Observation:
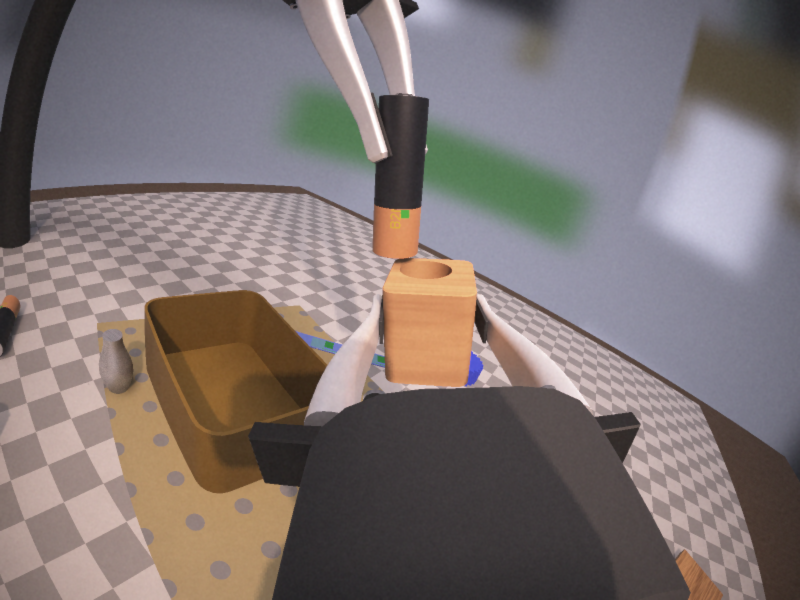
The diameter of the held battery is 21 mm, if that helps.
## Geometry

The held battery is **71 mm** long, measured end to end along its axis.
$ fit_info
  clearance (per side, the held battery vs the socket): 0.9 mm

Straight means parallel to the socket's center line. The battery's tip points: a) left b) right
a

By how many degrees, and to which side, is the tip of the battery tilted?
4° to the left

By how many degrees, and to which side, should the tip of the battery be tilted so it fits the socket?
4° to the right

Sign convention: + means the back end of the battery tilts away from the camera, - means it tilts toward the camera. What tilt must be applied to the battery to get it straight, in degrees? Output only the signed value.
+2

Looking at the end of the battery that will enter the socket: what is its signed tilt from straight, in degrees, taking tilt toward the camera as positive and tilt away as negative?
-2°

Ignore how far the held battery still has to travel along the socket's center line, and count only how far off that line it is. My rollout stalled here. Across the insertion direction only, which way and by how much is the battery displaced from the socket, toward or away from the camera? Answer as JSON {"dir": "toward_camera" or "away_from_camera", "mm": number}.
{"dir": "away_from_camera", "mm": 12.5}

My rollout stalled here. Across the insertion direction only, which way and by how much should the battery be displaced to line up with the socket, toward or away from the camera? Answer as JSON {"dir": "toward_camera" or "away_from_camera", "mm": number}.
{"dir": "toward_camera", "mm": 12.5}

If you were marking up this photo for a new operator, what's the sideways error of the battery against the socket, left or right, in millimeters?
Left, 13.9 mm

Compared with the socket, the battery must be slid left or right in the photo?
Right
